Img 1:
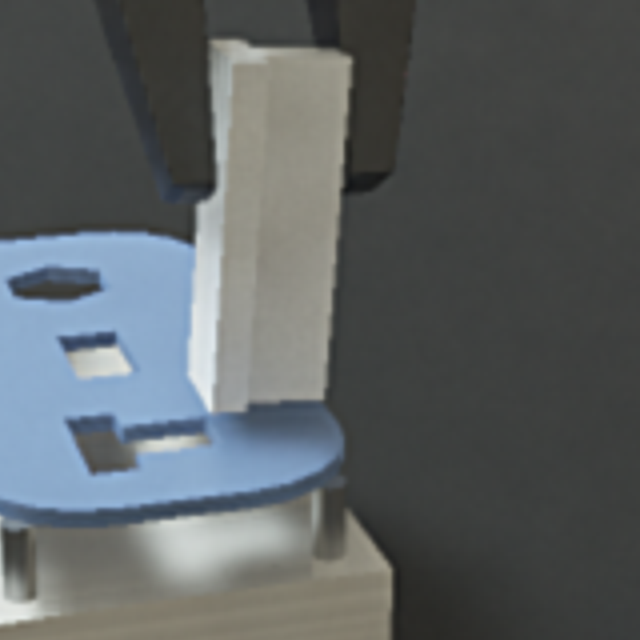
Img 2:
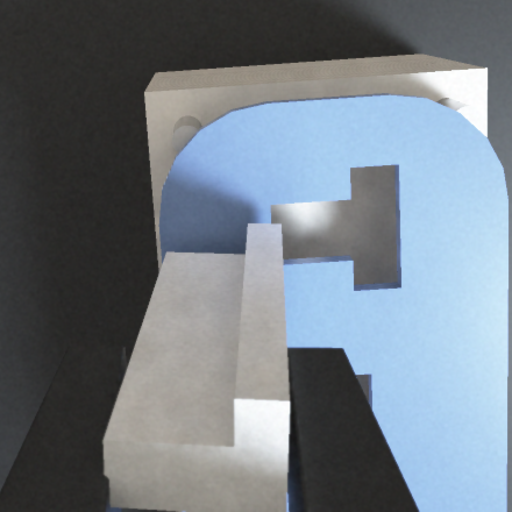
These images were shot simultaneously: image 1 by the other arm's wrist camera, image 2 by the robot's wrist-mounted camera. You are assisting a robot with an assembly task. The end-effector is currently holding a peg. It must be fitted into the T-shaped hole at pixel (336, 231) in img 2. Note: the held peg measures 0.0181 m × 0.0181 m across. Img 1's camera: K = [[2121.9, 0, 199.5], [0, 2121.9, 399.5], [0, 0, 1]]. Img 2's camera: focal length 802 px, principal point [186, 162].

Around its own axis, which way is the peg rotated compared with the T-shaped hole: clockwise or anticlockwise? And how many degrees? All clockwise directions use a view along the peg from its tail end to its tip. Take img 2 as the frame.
4 degrees clockwise
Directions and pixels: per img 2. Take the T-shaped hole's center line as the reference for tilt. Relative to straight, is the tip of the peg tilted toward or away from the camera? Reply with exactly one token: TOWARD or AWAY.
TOWARD
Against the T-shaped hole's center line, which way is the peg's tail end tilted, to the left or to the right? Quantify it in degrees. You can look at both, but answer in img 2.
6 degrees left
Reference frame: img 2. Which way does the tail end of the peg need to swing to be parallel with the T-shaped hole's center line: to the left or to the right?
Right
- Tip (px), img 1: [259, 392]
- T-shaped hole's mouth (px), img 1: [146, 438]
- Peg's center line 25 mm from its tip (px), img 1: [270, 230]
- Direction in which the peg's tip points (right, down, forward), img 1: [-0.06, 0.95, 0.32]
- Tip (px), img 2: [223, 276]
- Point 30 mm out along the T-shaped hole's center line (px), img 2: [377, 298]
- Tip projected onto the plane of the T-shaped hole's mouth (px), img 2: [222, 270]
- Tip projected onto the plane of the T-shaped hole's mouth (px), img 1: [259, 409]
